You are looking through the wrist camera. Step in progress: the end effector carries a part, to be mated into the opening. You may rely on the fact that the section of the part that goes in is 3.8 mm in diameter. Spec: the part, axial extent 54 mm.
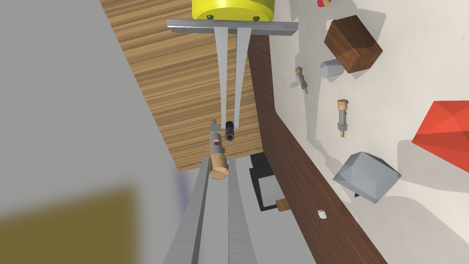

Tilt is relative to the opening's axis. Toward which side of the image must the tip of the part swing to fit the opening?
Right
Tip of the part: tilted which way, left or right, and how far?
7° to the left
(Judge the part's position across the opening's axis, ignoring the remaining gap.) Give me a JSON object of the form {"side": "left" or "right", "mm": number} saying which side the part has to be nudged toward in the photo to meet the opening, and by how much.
{"side": "right", "mm": 13.8}
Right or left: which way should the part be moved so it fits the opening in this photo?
right
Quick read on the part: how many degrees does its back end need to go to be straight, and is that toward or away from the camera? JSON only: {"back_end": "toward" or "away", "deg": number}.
{"back_end": "toward", "deg": 10}
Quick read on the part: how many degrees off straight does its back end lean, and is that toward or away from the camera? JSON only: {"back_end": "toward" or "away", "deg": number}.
{"back_end": "away", "deg": 10}
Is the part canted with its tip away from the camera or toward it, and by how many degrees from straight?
Tip toward the camera, 10°
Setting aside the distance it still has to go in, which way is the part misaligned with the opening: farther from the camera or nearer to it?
Nearer
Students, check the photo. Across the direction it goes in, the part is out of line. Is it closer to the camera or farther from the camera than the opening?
Closer
